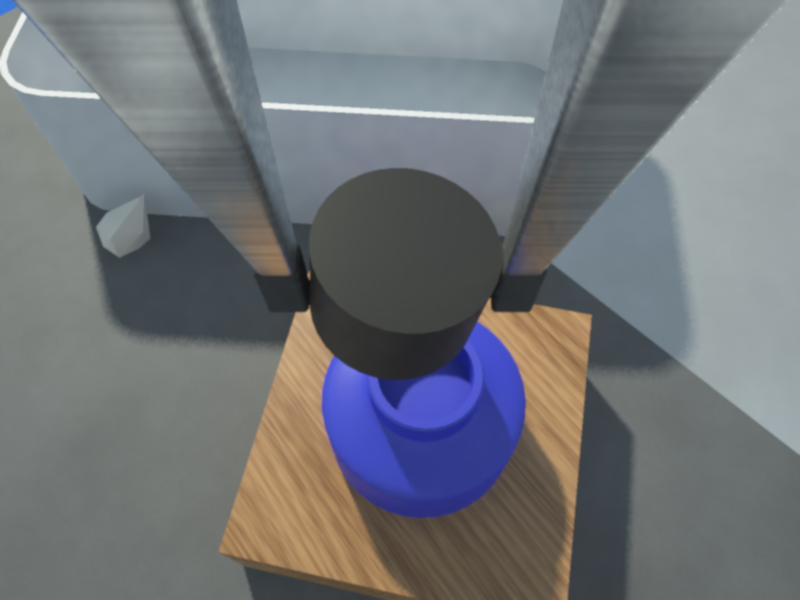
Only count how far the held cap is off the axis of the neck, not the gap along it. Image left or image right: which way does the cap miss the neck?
Image left
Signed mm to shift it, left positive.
-9.2 mm
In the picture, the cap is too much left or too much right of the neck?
Too much left
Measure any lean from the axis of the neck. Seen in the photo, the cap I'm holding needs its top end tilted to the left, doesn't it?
Yes
